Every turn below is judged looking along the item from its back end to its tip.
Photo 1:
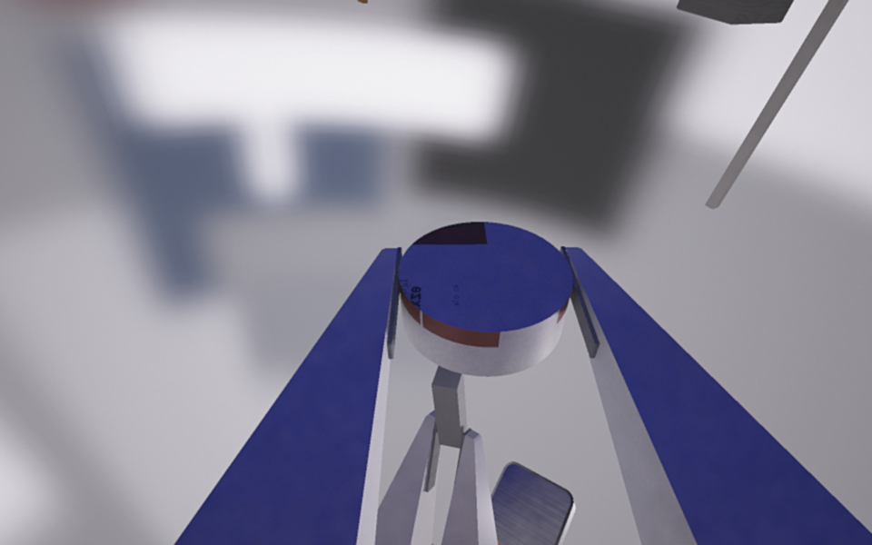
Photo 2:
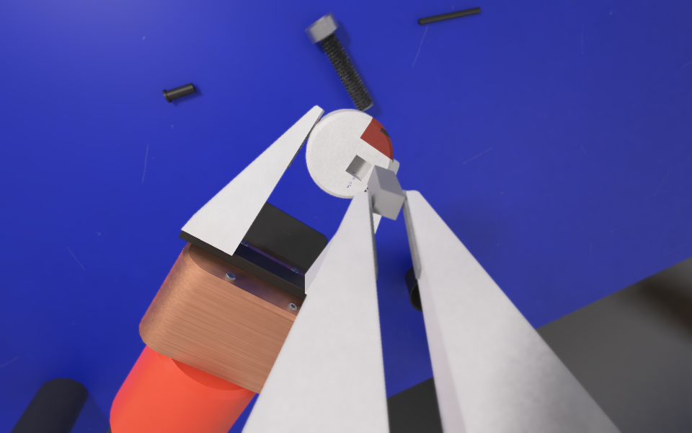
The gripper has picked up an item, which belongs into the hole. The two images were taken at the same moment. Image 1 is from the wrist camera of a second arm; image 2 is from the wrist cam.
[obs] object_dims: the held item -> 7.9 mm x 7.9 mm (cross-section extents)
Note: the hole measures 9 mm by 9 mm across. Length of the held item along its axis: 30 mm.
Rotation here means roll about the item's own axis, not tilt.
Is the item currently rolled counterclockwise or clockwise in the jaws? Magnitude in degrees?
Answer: Clockwise, 21°
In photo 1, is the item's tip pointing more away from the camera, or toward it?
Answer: Toward
